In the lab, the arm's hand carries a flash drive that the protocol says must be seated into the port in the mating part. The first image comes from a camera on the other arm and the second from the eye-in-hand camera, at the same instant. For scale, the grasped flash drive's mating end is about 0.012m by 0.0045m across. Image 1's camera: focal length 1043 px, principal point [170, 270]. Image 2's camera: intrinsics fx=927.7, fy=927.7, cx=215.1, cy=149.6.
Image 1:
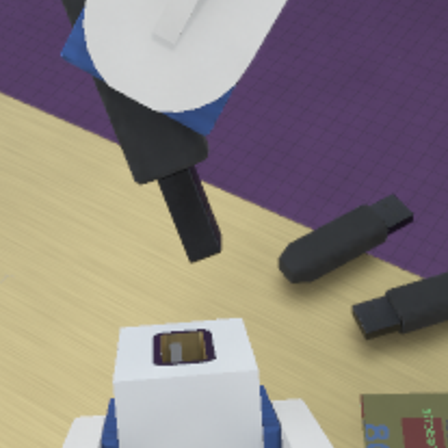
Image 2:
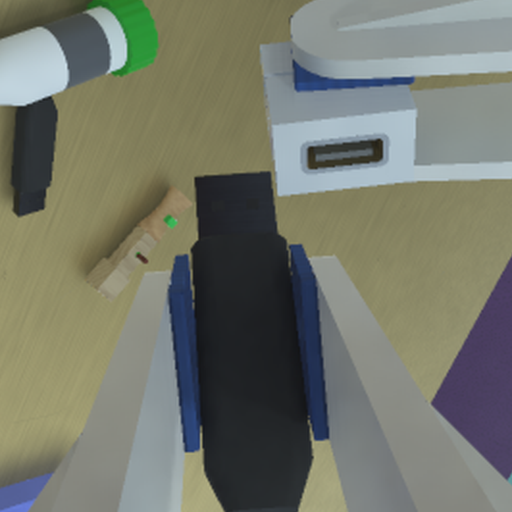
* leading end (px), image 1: [207, 249]
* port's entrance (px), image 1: [183, 346]
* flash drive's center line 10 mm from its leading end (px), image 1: [180, 181]
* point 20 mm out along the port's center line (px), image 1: [169, 181]
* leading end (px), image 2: [232, 180]
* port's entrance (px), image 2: [344, 154]
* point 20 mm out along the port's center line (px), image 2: [365, 240]
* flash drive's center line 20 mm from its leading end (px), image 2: [243, 297]
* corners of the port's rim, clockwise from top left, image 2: [306, 146], [382, 138], [382, 161], [307, 169]
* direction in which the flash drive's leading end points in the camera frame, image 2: [-0.07, -0.84, 0.54]
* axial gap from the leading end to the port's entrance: 8.0 mm
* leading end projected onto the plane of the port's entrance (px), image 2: [229, 147]
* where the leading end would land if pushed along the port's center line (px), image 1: [211, 307]
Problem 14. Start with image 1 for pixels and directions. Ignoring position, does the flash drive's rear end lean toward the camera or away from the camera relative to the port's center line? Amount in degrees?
0°
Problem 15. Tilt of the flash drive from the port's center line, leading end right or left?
right
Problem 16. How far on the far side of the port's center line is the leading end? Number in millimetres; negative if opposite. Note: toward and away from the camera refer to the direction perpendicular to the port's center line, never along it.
19.0
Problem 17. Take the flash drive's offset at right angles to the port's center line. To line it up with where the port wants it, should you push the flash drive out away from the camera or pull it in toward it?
Pull in
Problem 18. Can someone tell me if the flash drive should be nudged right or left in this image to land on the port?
It should be nudged left.
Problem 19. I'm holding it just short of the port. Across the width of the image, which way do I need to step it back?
To the left.
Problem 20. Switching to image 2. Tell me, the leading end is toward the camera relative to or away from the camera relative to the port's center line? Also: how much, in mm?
toward, 5.7 mm
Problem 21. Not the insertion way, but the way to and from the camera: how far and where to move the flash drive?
5.7 mm farther from the camera
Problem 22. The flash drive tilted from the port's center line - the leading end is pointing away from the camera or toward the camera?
toward
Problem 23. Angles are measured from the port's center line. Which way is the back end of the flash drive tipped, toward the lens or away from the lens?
Away from the lens
